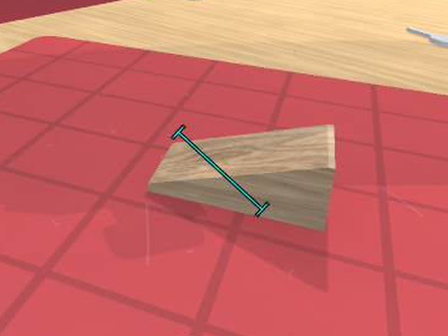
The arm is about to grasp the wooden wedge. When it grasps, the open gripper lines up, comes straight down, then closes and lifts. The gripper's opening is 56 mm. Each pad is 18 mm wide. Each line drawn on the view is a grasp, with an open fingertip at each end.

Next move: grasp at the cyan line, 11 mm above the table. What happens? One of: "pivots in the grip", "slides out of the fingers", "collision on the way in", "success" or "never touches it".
slides out of the fingers
